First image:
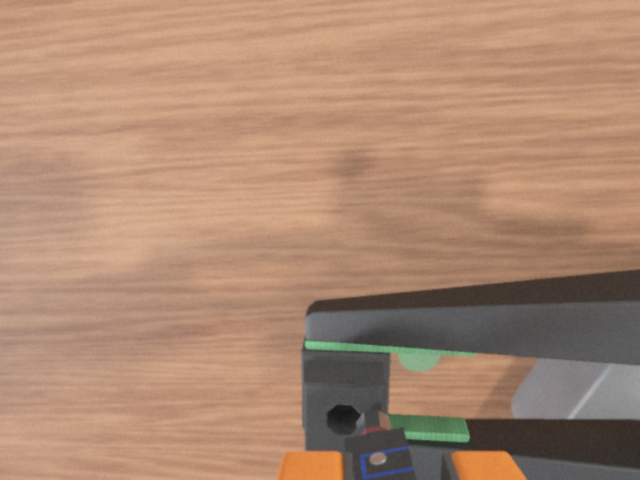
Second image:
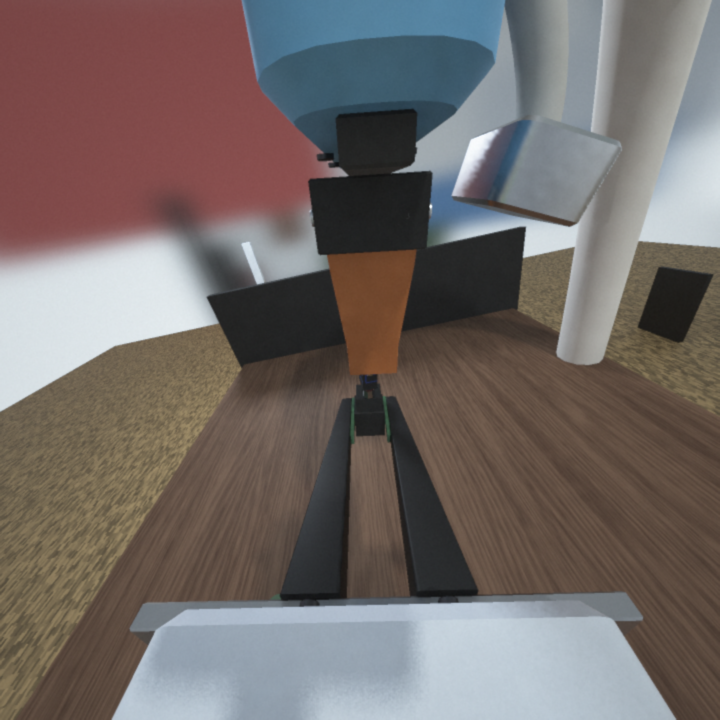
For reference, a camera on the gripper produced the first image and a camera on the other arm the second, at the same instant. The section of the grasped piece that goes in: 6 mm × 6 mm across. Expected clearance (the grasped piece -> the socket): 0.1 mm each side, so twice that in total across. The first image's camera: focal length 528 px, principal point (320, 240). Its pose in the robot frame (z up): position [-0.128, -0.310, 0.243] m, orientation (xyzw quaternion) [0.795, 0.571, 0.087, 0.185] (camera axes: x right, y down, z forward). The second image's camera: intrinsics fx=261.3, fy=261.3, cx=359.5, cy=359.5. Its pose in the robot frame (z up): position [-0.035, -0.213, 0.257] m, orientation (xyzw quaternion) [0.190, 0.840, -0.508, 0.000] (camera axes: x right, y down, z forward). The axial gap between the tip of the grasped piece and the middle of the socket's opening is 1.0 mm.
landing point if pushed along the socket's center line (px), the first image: (373, 420)
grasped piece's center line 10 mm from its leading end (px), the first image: (379, 461)
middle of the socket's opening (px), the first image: (343, 420)
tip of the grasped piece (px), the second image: (368, 395)
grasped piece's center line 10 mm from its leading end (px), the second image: (368, 381)
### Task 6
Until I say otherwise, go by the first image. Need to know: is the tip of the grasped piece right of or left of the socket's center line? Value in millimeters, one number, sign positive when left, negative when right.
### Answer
-5
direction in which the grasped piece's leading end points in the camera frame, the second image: [0.05, 0.83, 0.55]
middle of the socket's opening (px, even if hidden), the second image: (368, 390)
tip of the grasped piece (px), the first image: (373, 424)
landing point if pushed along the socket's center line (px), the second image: (368, 396)
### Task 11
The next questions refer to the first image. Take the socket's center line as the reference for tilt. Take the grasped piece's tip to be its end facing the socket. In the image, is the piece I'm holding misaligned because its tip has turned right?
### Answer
No
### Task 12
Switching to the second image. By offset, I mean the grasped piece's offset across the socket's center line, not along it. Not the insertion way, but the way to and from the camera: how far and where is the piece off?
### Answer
5 mm too close to the camera
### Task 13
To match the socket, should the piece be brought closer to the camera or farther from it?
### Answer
Farther
